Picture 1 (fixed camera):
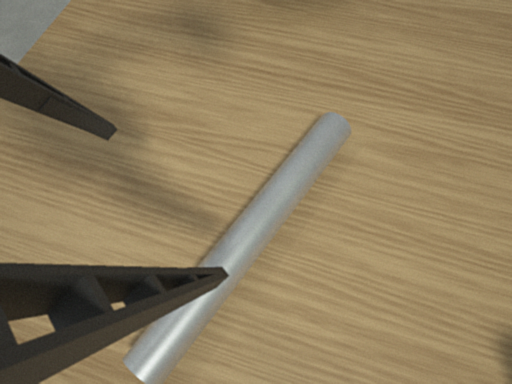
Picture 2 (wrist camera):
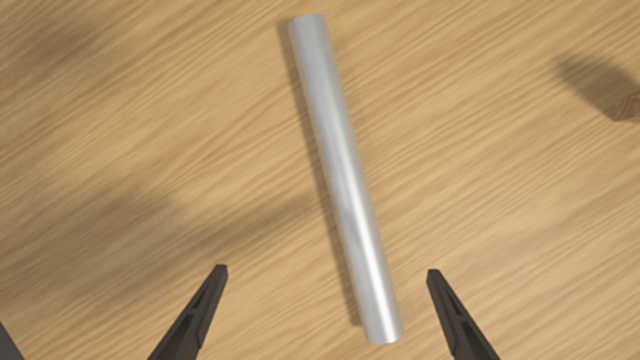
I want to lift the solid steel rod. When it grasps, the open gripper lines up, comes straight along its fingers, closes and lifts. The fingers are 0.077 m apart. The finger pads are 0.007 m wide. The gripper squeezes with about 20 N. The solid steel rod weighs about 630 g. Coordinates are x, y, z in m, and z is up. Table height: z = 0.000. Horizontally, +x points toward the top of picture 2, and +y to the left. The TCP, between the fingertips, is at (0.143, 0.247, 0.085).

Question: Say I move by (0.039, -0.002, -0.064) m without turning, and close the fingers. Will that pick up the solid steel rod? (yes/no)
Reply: no

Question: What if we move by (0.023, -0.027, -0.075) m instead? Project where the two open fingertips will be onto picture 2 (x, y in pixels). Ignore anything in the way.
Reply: (307, 200) and (437, 202)

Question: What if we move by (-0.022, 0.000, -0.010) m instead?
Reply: (234, 317) and (419, 322)
